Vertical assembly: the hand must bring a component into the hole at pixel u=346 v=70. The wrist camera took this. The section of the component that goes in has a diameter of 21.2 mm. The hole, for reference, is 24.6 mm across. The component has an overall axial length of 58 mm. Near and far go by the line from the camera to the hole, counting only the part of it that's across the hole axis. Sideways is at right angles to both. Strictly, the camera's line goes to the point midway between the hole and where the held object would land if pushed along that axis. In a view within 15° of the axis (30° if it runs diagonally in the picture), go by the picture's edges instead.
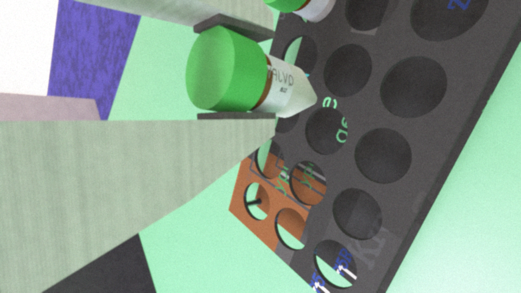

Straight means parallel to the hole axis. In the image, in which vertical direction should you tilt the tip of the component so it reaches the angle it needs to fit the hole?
Up
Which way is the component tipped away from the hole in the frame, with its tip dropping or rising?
dropping
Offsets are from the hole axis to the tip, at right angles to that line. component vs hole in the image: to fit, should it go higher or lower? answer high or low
high
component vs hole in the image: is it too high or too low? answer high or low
low
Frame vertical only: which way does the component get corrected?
Toward the top
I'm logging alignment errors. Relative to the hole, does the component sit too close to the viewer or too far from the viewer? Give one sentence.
It sits too far from the viewer.
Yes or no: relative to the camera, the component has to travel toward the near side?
Yes
